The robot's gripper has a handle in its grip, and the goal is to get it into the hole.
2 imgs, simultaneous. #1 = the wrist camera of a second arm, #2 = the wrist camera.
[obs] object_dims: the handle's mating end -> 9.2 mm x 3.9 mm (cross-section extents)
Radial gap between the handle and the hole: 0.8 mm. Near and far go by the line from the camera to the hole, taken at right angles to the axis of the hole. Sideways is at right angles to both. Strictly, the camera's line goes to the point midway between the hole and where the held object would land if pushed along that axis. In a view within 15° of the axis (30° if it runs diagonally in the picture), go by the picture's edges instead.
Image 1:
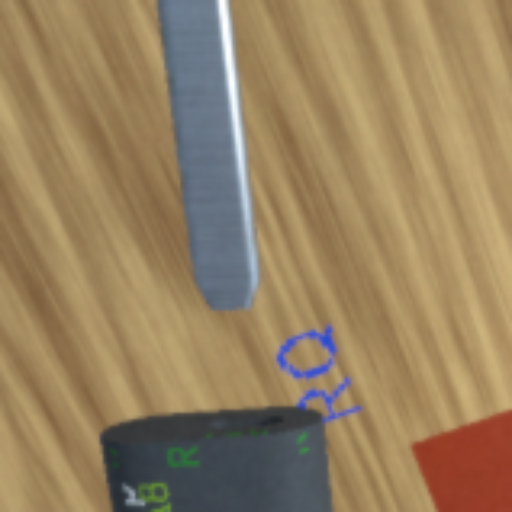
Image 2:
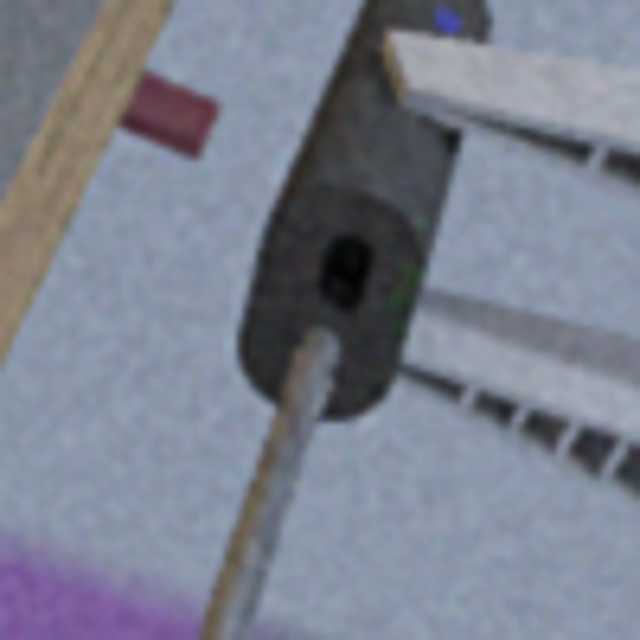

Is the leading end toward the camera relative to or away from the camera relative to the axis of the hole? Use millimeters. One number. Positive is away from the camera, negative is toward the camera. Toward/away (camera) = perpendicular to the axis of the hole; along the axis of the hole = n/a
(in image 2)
0.0
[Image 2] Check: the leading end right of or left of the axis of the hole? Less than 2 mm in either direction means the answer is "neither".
neither
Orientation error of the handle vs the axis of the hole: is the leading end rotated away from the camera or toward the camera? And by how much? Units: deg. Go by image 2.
0°
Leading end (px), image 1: x=231, y=308
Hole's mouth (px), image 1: x=245, y=422
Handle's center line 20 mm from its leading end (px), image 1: x=213, y=157
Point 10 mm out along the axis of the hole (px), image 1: x=237, y=353
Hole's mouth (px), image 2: x=344, y=276
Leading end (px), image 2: x=319, y=350
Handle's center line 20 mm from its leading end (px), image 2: x=283, y=455
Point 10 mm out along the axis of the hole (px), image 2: x=329, y=320
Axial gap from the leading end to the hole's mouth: 16.2 mm
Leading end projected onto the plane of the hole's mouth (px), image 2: x=344, y=276
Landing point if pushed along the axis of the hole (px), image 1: x=245, y=422
